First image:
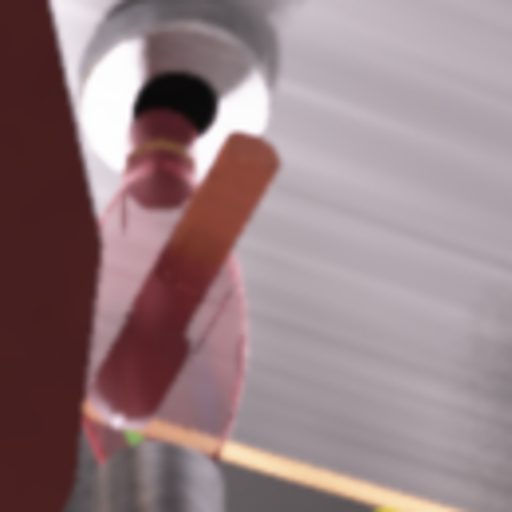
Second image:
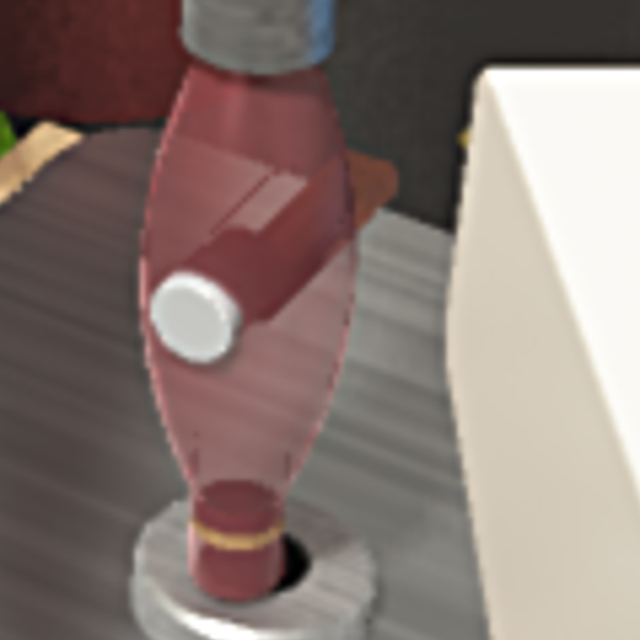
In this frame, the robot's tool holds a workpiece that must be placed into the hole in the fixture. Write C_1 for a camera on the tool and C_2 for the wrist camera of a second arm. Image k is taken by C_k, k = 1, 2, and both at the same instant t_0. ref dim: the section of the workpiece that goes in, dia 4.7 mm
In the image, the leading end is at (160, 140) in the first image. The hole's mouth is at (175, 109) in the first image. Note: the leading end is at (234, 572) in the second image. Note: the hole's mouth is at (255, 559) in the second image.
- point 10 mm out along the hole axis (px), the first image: (183, 210)
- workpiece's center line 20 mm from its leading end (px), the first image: (158, 349)
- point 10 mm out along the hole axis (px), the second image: (272, 402)
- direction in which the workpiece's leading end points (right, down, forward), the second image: [0.02, 0.85, 0.52]
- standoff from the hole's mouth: 0.5 mm
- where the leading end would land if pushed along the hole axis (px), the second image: (233, 580)
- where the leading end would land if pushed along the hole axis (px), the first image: (160, 135)
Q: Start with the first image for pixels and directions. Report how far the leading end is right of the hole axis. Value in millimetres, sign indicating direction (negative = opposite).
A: -1.1
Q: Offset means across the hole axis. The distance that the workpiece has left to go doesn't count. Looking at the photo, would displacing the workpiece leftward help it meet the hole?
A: No
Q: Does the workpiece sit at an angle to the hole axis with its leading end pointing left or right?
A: right
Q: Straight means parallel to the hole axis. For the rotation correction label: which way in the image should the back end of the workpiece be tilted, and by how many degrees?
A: Right, 3°
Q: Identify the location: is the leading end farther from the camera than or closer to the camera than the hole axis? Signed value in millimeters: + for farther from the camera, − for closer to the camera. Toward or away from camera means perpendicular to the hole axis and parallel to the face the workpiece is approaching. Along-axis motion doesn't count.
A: 1.8
